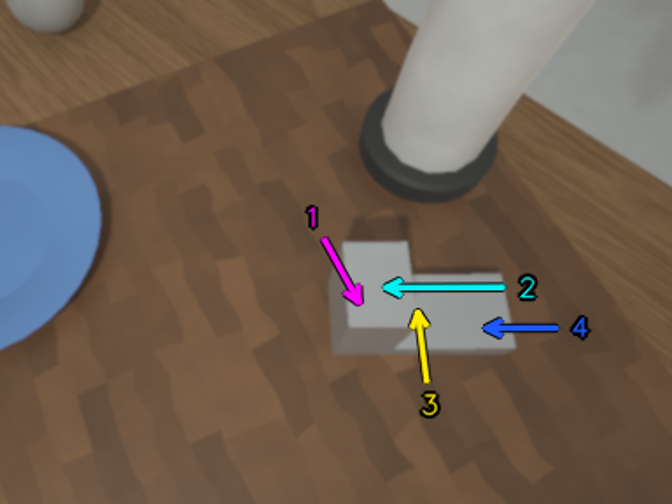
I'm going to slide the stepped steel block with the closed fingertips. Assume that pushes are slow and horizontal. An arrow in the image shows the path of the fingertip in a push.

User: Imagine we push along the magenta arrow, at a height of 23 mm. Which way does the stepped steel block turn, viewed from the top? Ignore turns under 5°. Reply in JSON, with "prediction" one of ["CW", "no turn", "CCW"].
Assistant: {"prediction": "CCW"}
